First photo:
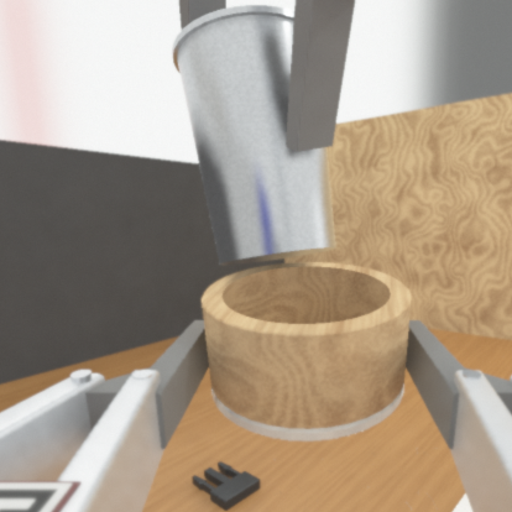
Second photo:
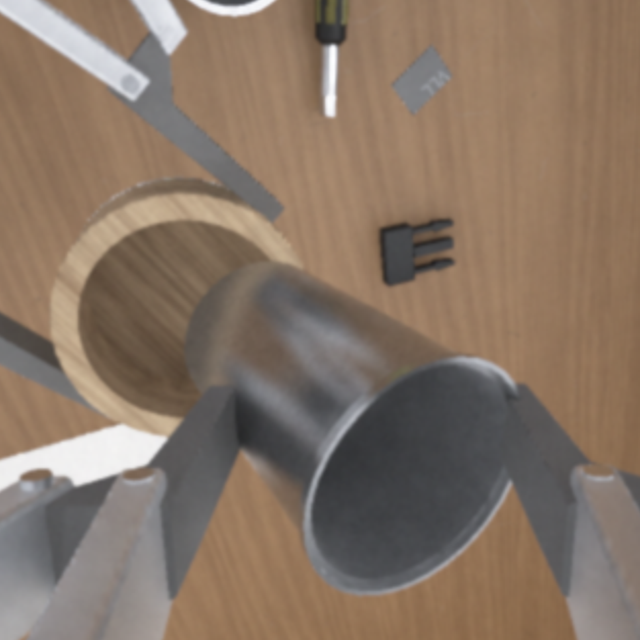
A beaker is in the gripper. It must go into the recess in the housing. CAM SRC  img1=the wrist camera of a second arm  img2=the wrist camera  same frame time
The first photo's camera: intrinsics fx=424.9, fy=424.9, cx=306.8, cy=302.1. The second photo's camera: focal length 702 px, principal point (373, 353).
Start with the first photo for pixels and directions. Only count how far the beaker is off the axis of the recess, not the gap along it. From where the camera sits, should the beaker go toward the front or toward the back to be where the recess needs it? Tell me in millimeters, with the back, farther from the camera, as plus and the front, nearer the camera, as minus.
-16.2 mm

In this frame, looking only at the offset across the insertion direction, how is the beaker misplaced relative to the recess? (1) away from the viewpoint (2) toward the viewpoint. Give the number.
1

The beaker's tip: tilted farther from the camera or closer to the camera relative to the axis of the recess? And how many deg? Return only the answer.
18° closer

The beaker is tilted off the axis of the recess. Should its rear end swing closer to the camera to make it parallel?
Yes

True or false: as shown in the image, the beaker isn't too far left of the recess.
False

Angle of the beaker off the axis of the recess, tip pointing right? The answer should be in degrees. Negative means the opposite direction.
+7

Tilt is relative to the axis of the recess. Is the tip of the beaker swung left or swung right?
It's swung right.
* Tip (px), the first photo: (278, 256)
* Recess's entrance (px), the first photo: (306, 290)
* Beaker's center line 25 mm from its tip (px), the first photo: (268, 188)
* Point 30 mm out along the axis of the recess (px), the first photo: (304, 200)
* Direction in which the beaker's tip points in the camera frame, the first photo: [0.14, 0.99, 0.06]
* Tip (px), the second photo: (261, 337)
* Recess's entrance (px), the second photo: (189, 323)
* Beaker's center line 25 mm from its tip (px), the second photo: (305, 376)
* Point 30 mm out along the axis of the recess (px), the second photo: (192, 363)
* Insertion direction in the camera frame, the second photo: [-0.26, -0.35, 0.90]
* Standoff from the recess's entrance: 7.7 mm
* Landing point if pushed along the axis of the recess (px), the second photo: (258, 328)
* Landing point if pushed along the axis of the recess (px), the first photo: (279, 276)

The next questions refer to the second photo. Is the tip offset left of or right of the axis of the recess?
Right

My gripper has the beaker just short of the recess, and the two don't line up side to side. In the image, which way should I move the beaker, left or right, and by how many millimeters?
Left, 18.0 mm
